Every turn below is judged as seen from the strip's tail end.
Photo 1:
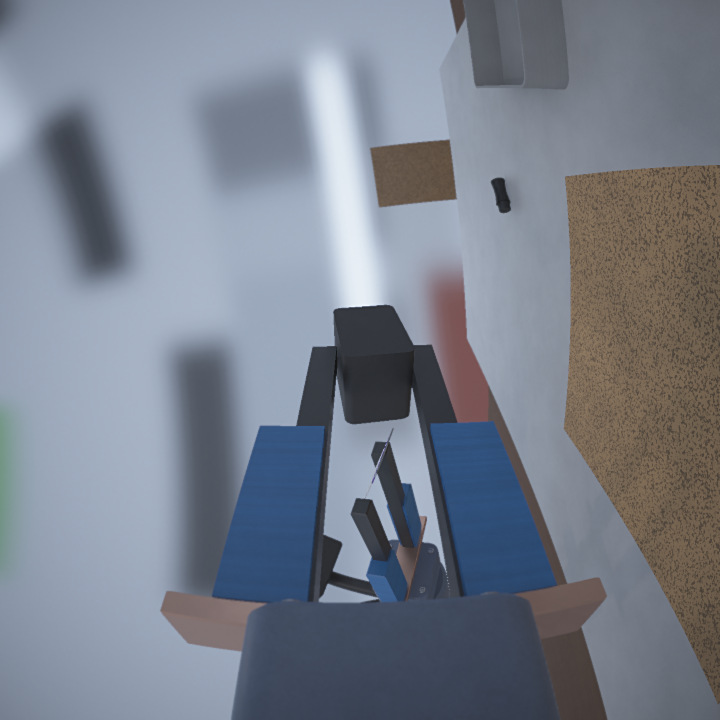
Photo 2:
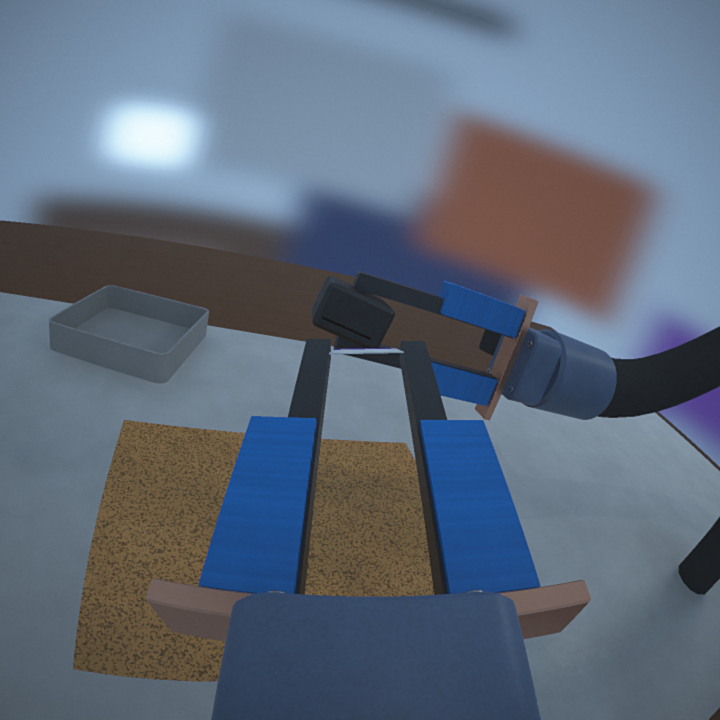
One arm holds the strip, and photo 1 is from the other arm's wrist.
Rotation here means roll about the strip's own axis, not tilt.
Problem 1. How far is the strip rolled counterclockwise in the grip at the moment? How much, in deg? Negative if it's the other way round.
+2
